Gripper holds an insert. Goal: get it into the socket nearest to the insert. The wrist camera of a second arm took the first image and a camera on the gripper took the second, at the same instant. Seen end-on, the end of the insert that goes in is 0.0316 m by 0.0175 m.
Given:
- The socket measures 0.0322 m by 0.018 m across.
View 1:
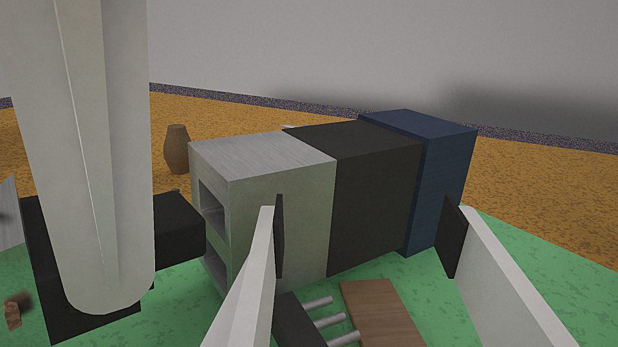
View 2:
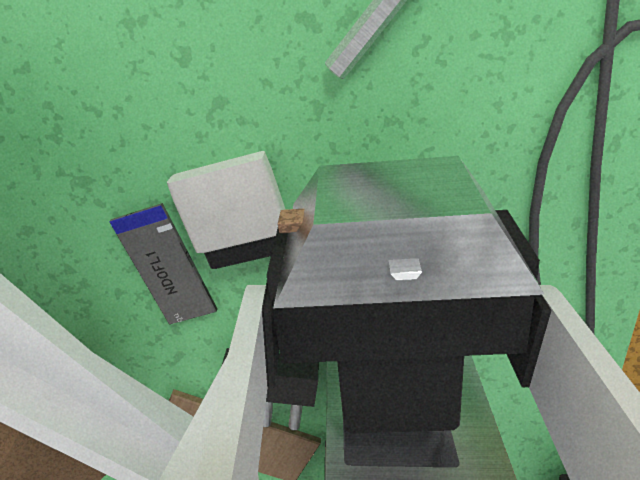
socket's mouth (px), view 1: (211, 209)
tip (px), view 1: (191, 220)
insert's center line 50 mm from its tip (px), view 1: (54, 257)
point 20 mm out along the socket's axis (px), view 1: (165, 220)
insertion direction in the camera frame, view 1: [0.83, -0.17, 0.53]
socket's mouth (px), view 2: (398, 439)
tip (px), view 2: (398, 408)
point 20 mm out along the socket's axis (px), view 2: (403, 388)
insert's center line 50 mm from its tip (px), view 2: (395, 262)
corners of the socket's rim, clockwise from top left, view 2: (342, 415), (447, 416), (460, 467), (344, 465)
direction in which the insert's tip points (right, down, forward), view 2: [0.09, 0.87, 0.49]
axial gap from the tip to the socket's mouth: 9.4 mm
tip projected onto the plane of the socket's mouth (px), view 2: (396, 431)
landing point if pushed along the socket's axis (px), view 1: (211, 215)
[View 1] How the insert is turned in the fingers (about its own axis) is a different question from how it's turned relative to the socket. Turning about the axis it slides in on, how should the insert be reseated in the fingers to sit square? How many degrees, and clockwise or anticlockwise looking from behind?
2 degrees anticlockwise
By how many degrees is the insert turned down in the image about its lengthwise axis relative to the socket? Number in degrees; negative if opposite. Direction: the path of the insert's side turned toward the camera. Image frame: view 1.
1
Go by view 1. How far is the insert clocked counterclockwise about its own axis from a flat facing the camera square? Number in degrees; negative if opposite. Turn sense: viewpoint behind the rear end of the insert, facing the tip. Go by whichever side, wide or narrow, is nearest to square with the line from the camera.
-33
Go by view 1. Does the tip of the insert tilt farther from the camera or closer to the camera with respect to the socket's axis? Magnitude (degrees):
farther, 5 degrees
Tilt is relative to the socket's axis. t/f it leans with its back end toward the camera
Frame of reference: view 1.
true
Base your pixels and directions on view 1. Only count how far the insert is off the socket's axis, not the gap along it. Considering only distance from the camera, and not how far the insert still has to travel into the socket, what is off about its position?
It is too far from the camera
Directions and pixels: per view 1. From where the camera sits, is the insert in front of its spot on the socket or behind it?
behind
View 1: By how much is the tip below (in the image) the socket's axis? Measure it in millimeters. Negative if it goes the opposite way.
2.9
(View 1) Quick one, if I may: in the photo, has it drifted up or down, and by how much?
Down, 2.9 mm
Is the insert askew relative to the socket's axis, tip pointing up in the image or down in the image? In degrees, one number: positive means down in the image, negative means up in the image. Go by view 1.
-1
